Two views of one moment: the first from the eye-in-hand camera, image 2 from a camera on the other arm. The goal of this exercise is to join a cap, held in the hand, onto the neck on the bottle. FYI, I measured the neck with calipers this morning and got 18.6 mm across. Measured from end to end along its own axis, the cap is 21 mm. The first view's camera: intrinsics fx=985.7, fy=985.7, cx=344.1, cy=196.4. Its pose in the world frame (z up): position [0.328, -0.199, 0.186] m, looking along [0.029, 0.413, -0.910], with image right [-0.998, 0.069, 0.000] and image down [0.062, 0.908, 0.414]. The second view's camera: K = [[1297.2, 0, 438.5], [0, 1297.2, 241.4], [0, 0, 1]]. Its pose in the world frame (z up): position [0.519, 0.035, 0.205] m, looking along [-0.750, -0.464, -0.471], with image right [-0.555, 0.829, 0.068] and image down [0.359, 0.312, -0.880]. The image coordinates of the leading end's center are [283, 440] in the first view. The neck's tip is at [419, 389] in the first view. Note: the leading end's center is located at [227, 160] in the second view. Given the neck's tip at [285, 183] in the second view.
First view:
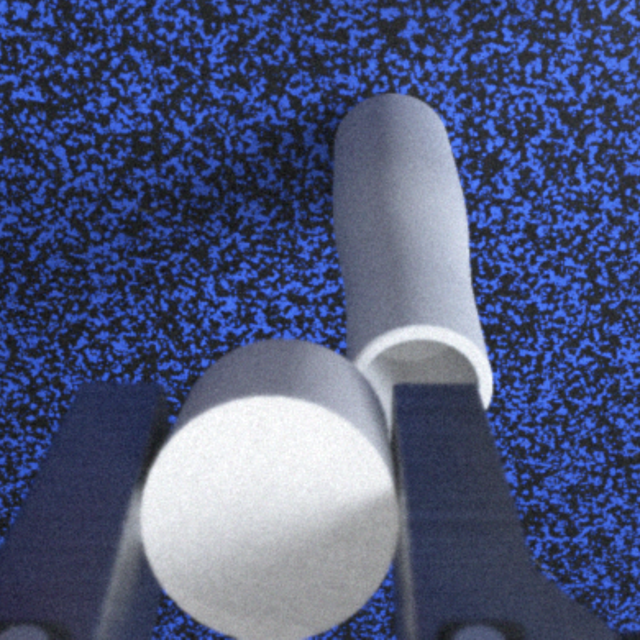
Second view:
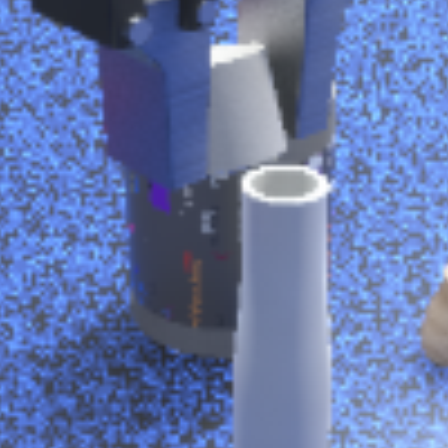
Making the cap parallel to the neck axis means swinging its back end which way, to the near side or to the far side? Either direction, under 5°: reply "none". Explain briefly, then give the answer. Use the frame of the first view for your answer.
If it were straight, the cap would be seen about 39° from end-on
It's seen about 21° from end-on
Its back end leans 39 - 21 = 18° to the near side, so its leading end points to the far side
Answer: far side
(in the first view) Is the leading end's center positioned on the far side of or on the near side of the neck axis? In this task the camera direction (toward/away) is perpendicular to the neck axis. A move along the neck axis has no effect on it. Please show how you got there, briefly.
The first view: leading end at [283, 440], neck at [419, 389]
The second view: leading end at [227, 160], neck at [285, 183]
Let g be the gap along the axis, d the offset away from the first view's camera, and s the offset to the right in the first view
s ≈ -16.5 mm
In the first view it looks 4.2 mm out along the axis: 0.58 g + 0.81 d + 0.09 s = 4.2
In the second view it looks 4.4 mm out along the axis: 0.9 g - 0.29 d + 0.32 s = 4.4
Solving: g = 10.6 mm, d = -0.6 mm
Answer: near side
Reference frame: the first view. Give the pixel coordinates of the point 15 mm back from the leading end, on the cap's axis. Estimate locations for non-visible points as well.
[274, 495]
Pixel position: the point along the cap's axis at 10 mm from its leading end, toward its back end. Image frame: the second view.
[215, 112]
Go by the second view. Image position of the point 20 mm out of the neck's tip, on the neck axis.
[286, 96]
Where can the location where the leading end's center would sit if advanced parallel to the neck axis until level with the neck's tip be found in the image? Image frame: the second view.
[227, 207]
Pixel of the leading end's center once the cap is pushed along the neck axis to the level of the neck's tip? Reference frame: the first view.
[288, 387]
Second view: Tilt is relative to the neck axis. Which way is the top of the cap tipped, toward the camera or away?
away
